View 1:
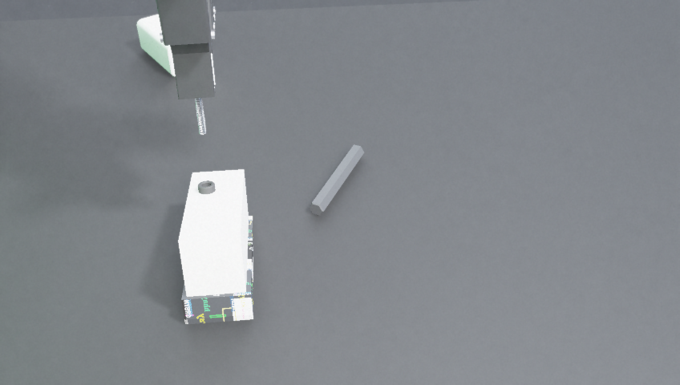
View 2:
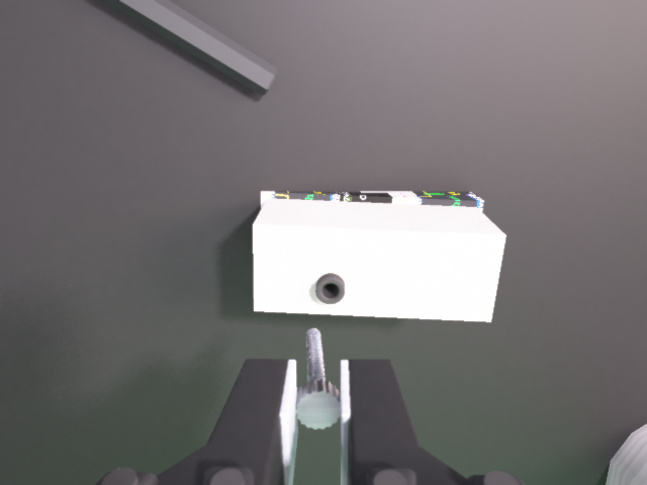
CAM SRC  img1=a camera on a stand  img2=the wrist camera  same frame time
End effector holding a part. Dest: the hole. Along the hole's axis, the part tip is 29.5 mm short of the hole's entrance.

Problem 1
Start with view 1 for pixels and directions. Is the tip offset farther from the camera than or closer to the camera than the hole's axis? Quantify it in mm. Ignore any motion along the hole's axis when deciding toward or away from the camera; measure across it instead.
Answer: 4.1 mm farther
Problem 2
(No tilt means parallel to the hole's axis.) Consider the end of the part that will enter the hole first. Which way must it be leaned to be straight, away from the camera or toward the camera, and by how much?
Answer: Toward the camera, 5°
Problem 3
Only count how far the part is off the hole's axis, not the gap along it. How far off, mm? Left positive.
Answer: -1.6 mm
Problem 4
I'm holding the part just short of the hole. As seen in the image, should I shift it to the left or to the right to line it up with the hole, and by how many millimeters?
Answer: To the left, 1.6 mm
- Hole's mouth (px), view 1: [206, 184]
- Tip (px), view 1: [202, 133]
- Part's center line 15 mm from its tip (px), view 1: [199, 108]
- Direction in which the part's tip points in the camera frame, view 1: [0.01, 0.85, 0.53]
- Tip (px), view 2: [313, 334]
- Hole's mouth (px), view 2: [330, 291]
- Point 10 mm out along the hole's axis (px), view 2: [330, 305]
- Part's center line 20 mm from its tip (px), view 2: [316, 379]
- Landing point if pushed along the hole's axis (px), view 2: [317, 288]
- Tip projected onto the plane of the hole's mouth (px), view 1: [208, 180]
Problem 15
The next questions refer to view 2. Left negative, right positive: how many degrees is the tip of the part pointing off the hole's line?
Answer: -5°
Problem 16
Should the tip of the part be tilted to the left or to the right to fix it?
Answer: The tip should be tilted to the right.
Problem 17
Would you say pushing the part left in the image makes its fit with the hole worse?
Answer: Yes
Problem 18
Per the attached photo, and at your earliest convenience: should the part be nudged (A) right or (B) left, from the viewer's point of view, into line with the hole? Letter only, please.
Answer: A
